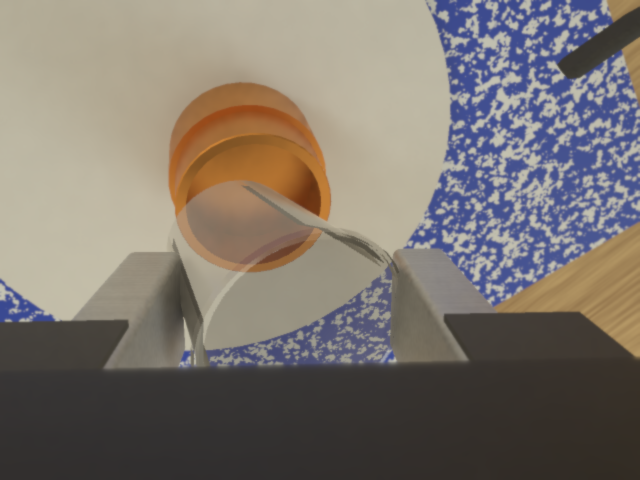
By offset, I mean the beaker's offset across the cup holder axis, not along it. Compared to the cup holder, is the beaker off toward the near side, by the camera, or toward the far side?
Toward the near side, 4 mm.

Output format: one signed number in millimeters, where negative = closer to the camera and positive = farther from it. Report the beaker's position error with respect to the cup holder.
-4

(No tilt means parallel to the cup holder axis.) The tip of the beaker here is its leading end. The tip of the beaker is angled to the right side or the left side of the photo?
It is angled to the left side.

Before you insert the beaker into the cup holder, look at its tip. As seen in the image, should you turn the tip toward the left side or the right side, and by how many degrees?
The right side, 16 degrees

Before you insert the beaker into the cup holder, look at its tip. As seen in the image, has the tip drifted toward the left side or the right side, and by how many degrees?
The left side, 16 degrees

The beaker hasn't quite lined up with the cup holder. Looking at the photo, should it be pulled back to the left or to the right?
It should be pulled back to the right.
